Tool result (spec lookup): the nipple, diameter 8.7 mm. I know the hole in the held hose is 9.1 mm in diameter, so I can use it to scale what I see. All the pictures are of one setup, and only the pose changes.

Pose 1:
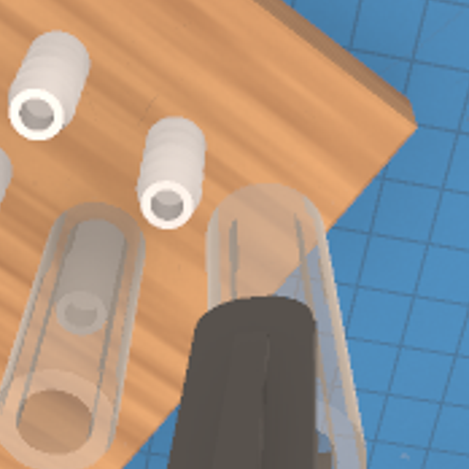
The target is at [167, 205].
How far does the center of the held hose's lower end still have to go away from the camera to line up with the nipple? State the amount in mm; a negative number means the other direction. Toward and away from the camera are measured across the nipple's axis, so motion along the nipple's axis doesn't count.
2

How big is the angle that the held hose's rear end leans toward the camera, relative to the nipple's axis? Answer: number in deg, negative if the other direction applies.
0
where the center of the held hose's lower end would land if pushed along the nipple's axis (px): [265, 197]

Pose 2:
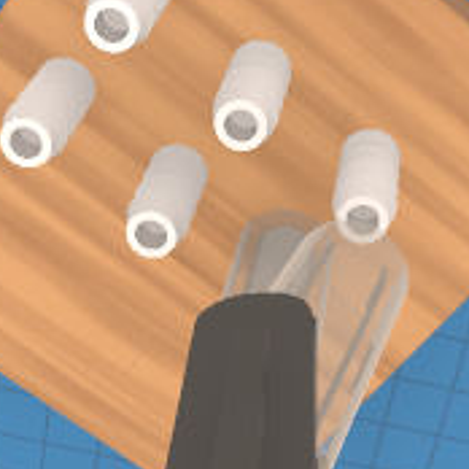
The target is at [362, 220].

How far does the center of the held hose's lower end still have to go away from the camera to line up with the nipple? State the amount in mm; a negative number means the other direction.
-2

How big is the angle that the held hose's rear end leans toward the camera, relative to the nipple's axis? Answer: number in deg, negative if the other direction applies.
6
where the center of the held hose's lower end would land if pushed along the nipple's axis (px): [356, 231]

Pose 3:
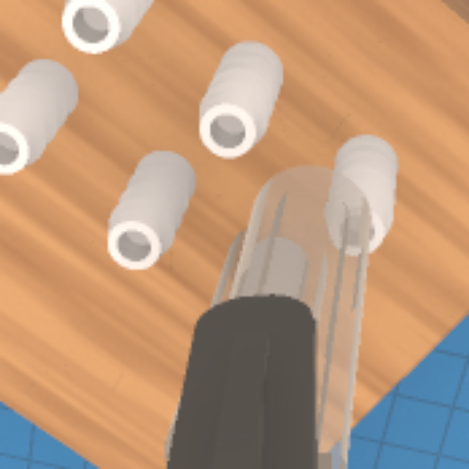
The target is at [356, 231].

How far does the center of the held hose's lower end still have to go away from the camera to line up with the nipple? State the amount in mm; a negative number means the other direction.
2

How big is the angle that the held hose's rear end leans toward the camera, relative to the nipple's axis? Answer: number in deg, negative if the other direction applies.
-3
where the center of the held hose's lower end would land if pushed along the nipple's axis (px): [314, 209]

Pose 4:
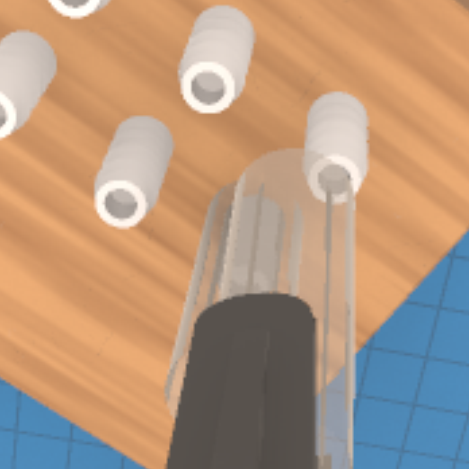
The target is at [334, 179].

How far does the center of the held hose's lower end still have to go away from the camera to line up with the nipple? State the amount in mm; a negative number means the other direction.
2

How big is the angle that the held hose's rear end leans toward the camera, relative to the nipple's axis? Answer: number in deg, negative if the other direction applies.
-6
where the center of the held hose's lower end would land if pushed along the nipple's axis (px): [299, 160]

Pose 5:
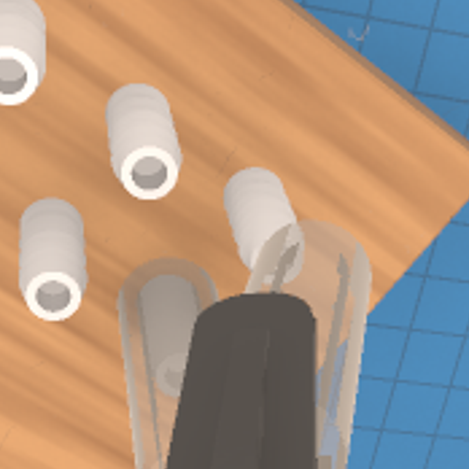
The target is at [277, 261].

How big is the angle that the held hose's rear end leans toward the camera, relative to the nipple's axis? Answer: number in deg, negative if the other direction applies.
10
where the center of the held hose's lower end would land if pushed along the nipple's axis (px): [306, 258]

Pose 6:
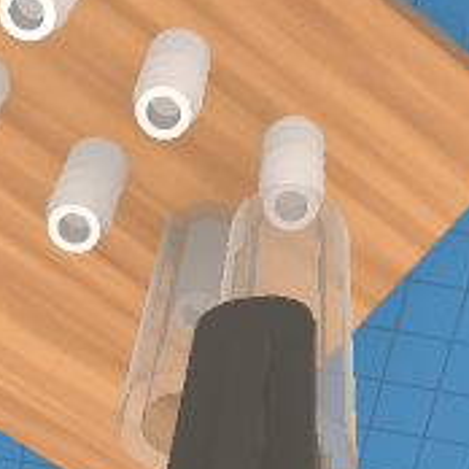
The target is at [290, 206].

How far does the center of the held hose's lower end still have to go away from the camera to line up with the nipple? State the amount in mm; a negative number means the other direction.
0

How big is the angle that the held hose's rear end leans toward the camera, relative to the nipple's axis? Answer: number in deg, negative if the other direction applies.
0
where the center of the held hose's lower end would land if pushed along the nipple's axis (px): [290, 206]
